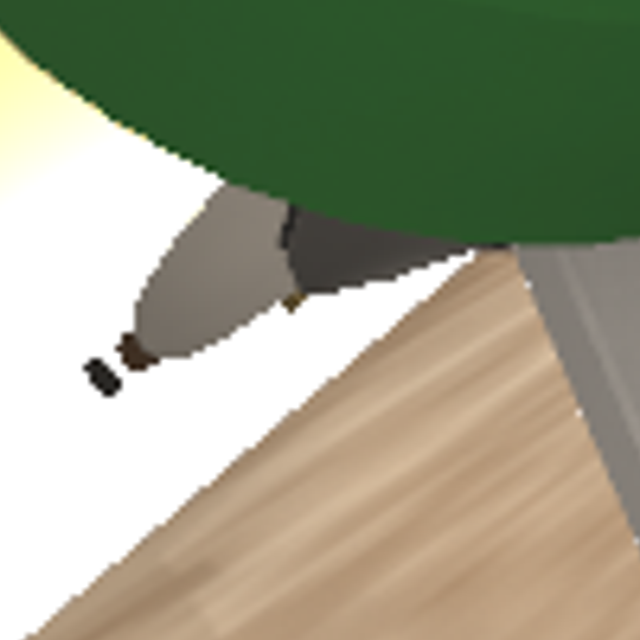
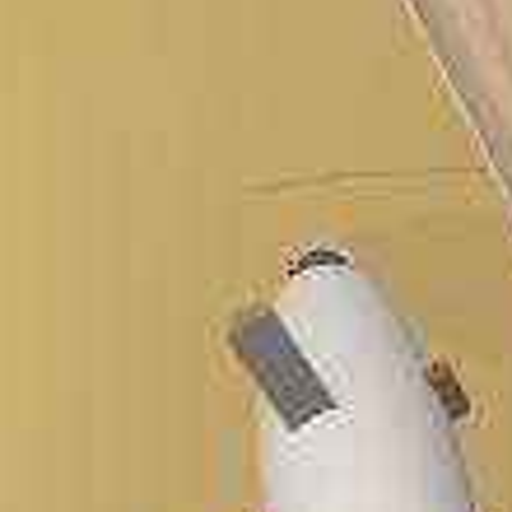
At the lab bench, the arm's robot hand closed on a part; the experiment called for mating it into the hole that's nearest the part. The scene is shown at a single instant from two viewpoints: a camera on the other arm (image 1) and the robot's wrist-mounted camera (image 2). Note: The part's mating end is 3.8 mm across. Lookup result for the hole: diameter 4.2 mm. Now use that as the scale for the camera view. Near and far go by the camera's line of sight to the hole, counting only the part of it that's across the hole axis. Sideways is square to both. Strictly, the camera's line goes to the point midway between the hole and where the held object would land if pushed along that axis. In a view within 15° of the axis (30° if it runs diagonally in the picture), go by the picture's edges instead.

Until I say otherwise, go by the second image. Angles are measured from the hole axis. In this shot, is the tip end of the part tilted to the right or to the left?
It's tilted to the left.

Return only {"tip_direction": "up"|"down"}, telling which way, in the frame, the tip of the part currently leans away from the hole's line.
{"tip_direction": "up"}
